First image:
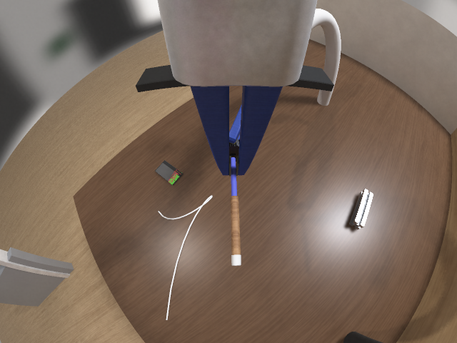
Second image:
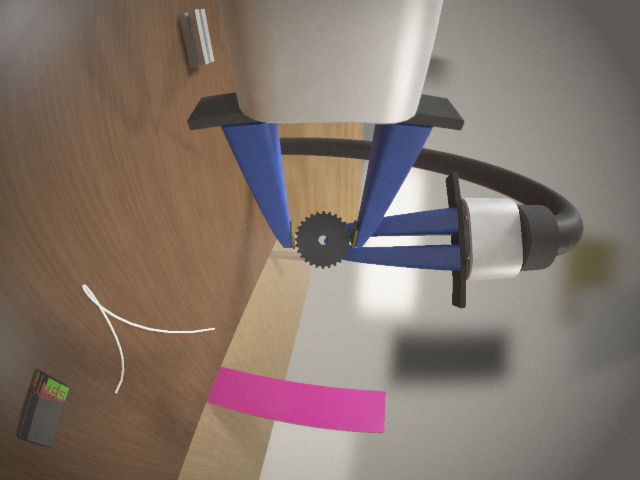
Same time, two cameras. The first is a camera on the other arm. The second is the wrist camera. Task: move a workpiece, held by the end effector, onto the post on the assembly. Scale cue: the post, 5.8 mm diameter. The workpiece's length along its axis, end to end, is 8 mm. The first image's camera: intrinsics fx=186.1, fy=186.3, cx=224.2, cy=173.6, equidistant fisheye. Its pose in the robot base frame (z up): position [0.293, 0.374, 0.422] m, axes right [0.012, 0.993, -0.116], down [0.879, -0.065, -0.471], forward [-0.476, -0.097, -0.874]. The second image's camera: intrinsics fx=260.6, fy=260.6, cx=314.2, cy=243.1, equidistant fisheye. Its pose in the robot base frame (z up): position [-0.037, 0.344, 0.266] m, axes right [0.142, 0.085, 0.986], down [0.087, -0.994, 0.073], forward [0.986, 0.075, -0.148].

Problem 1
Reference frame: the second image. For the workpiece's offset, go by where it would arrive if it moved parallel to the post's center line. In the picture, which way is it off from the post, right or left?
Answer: left
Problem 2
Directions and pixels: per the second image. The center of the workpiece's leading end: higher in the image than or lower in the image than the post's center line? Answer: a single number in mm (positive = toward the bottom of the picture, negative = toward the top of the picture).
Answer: 0
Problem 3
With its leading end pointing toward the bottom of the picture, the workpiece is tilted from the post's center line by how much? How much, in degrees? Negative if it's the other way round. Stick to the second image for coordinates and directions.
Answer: -4
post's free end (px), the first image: (232, 158)
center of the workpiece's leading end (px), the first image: (232, 154)
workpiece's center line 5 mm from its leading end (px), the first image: (232, 150)
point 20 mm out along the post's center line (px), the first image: (232, 144)
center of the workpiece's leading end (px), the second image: (322, 240)
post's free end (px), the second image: (327, 241)
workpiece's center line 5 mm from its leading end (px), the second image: (323, 239)
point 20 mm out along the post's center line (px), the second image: (324, 238)
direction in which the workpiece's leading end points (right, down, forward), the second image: [0.00, 0.02, 1.00]
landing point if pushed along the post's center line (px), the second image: (323, 241)
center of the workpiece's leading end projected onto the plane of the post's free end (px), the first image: (232, 159)
